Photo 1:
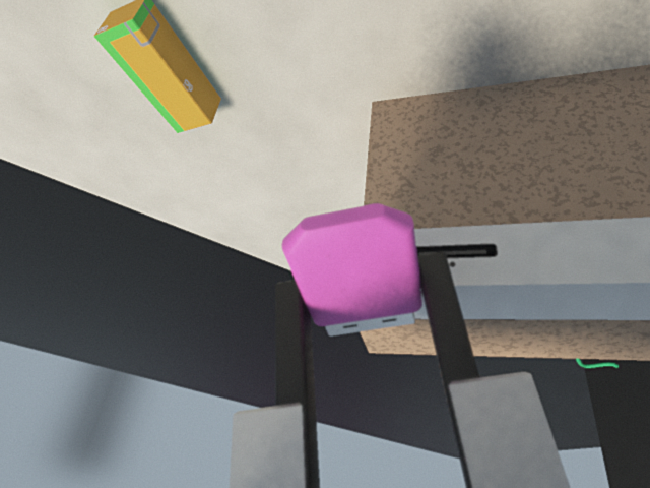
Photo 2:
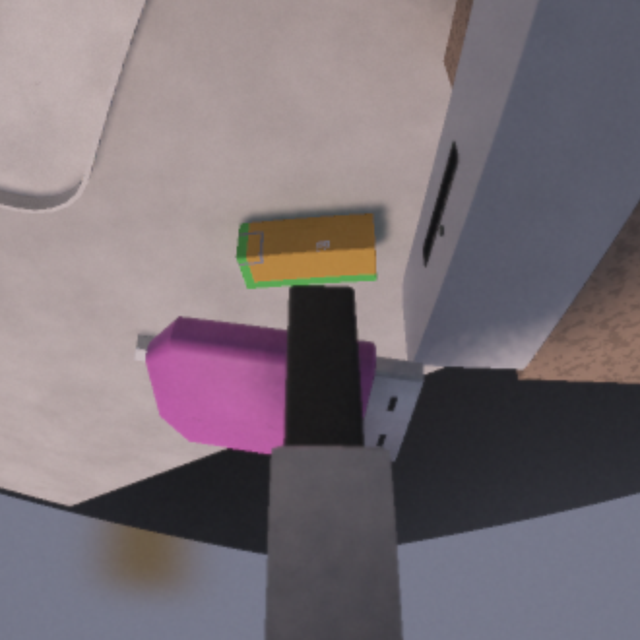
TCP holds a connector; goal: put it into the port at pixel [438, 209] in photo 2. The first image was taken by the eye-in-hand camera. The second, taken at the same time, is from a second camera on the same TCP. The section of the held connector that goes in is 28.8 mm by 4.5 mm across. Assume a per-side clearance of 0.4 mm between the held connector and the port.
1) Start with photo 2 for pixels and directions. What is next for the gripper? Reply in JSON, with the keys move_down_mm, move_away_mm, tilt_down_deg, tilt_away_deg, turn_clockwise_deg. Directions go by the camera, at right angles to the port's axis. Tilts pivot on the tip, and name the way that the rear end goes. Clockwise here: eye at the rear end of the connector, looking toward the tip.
{"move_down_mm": -39.4, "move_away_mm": -5.6, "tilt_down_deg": 6, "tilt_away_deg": -4, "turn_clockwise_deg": 11}
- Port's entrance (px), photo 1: (451, 251)
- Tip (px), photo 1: (370, 324)
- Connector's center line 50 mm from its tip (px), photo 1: (341, 218)
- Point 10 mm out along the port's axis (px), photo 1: (451, 235)
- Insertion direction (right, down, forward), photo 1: [0.26, 0.56, 0.79]
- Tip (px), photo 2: (408, 416)
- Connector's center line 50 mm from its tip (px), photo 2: (158, 381)
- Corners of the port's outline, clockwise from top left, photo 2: (454, 139), (458, 159), (425, 269), (422, 249)
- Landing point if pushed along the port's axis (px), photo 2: (425, 416)
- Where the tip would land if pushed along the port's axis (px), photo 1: (372, 328)
